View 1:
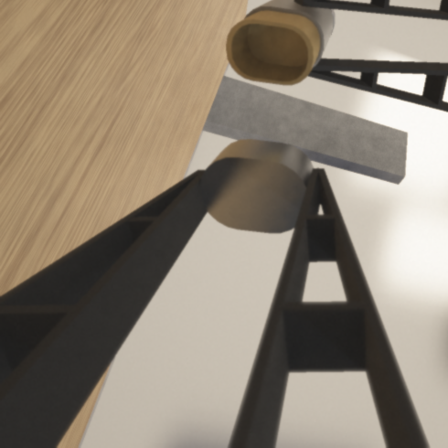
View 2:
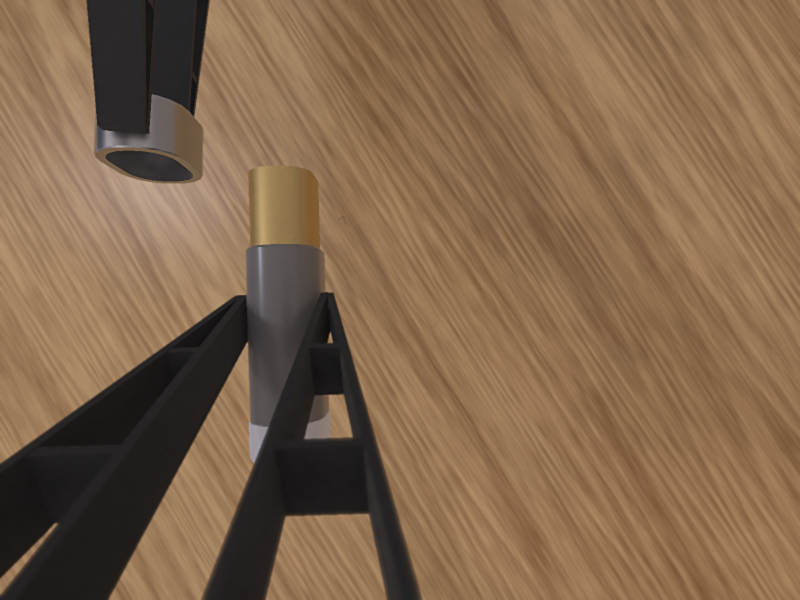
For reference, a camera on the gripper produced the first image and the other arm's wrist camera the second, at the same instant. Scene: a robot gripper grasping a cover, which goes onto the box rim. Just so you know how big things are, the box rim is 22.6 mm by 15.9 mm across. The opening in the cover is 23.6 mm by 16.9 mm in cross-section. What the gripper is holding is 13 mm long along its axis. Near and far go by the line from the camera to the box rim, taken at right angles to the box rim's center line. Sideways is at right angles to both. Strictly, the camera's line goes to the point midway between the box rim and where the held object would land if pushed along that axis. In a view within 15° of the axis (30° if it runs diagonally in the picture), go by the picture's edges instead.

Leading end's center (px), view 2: x=152, y=167
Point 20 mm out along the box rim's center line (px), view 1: x=252, y=71
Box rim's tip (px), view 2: x=284, y=178

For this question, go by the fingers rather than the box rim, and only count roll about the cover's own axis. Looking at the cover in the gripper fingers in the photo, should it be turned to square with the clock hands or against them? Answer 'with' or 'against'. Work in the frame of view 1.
against

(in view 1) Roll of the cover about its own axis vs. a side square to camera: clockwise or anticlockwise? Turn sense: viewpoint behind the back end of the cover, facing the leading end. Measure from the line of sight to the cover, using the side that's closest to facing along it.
Anticlockwise
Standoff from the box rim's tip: 3.5 mm

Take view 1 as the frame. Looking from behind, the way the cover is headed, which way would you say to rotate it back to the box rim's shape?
Clockwise.

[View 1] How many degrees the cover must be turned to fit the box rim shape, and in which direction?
2° clockwise
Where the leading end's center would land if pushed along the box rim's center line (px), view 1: x=269, y=170
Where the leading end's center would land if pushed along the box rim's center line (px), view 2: x=152, y=181
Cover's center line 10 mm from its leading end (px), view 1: x=257, y=191
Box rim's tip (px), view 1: x=269, y=53
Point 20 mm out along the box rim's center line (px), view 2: x=282, y=102
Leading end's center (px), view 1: x=266, y=175

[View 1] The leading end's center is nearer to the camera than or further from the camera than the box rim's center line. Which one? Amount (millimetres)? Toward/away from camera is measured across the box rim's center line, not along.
Further, 30.0 mm
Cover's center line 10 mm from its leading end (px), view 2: x=152, y=129

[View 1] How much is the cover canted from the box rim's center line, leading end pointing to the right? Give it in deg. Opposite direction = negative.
3

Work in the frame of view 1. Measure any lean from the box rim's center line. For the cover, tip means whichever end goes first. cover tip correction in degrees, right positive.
-3

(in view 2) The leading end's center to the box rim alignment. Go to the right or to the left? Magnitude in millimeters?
Right, 32.3 mm

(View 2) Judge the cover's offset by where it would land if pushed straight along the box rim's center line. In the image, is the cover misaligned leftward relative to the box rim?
Yes
